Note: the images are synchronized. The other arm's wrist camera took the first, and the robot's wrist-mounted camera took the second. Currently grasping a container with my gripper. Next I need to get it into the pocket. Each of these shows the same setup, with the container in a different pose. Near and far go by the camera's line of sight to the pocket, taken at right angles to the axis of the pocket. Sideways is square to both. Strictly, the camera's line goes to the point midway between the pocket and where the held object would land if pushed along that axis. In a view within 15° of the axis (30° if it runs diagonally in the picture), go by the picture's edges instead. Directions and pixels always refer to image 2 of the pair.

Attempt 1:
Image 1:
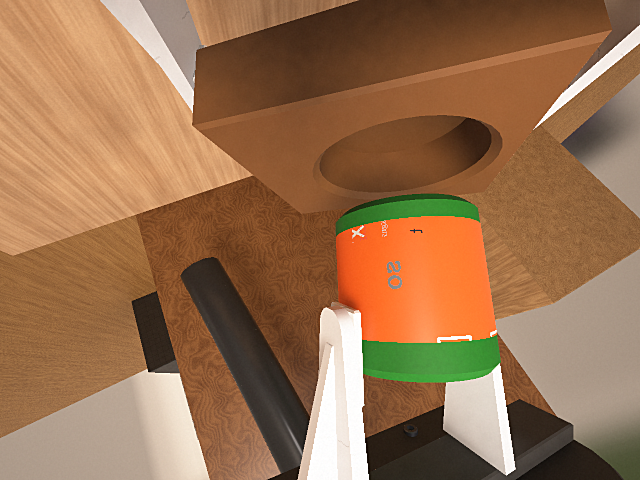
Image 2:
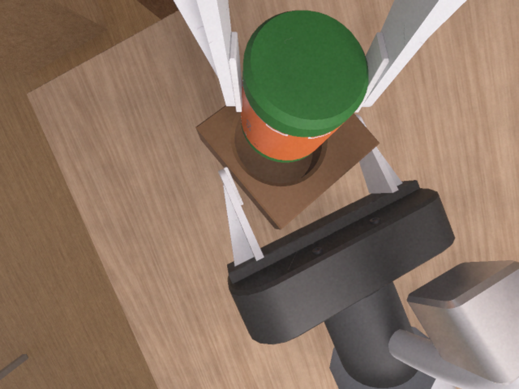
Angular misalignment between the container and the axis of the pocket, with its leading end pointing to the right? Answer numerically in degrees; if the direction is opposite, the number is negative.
0

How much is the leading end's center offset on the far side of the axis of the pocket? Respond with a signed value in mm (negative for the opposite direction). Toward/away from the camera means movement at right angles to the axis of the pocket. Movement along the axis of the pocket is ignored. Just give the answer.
1.6

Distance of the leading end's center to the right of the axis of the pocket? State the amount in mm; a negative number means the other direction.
-2.0

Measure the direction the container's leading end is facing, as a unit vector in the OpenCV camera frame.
[-0.10, 0.12, 0.99]

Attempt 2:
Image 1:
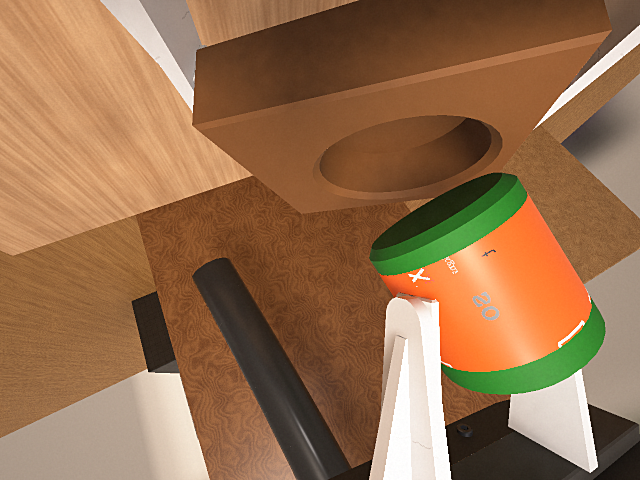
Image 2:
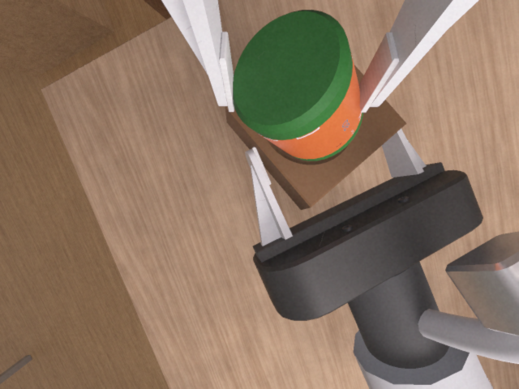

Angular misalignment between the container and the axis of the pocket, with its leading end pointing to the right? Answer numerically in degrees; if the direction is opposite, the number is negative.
34

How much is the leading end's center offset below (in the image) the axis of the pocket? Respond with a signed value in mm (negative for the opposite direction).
8.2

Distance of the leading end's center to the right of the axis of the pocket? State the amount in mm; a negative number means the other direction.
-0.7

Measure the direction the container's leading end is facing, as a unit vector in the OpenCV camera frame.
[0.49, 0.10, 0.87]

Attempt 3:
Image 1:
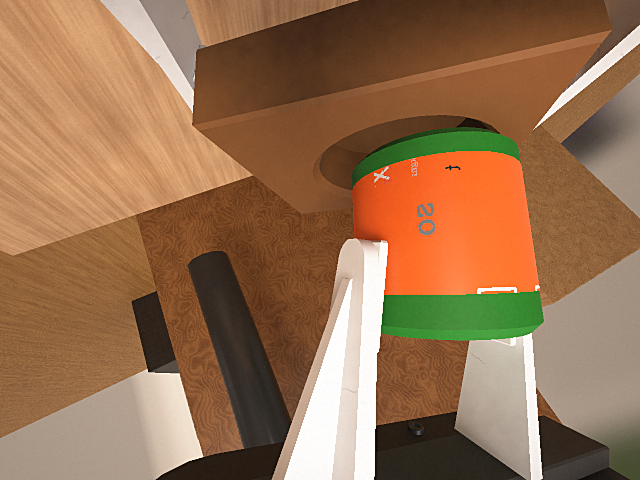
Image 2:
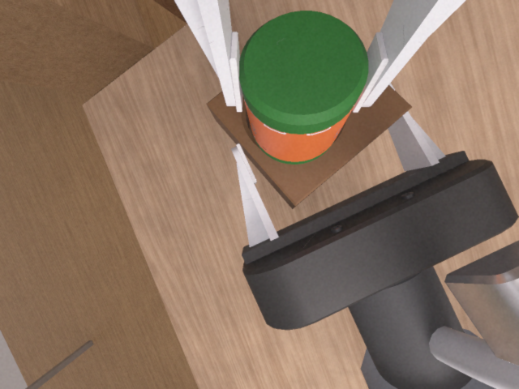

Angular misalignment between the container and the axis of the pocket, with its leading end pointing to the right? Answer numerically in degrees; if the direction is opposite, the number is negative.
1

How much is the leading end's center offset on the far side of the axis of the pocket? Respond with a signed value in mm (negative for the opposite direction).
-9.5

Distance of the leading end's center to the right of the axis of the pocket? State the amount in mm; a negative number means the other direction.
1.5

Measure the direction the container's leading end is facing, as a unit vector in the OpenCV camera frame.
[0.08, 0.18, 0.98]

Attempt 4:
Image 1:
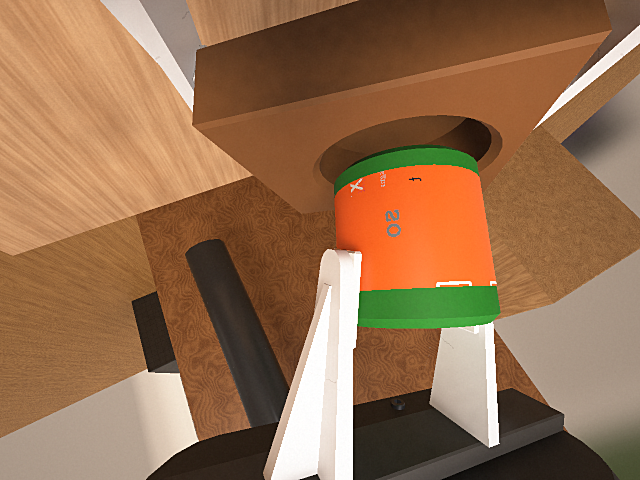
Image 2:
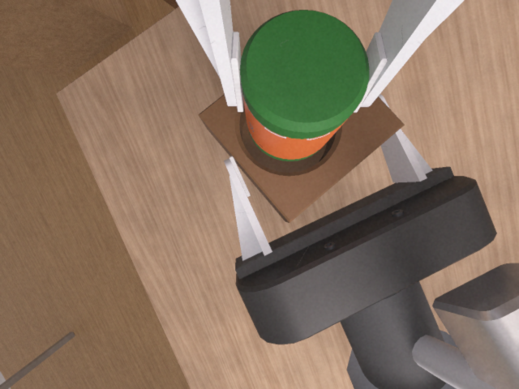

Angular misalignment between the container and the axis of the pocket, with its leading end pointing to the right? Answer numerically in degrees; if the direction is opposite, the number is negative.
0

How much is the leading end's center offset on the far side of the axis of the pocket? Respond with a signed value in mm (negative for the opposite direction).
0.0

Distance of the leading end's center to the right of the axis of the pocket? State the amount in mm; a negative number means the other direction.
0.0

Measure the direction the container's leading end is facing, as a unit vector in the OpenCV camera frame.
[0.00, 0.09, 1.00]

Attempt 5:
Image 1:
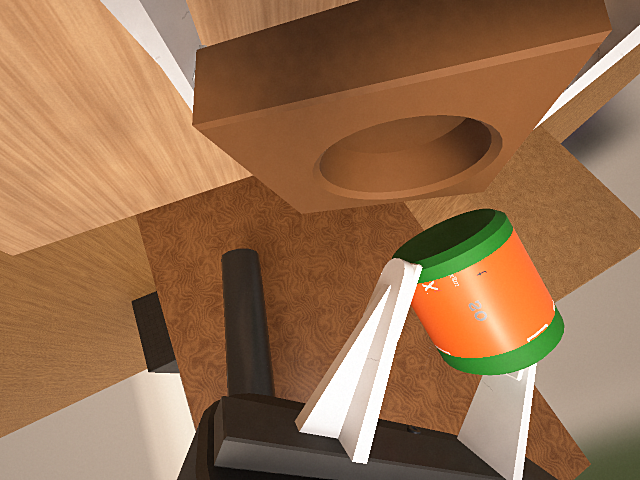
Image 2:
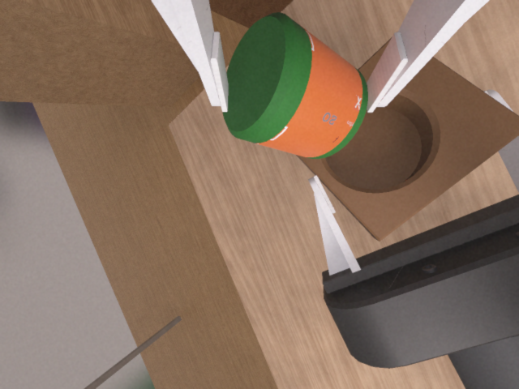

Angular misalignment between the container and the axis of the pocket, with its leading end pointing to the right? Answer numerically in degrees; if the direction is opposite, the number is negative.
33

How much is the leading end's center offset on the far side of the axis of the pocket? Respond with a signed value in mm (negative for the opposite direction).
4.6

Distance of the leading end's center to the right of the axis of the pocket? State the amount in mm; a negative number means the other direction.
-20.3

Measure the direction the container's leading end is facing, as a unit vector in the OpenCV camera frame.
[0.79, 0.09, 0.60]
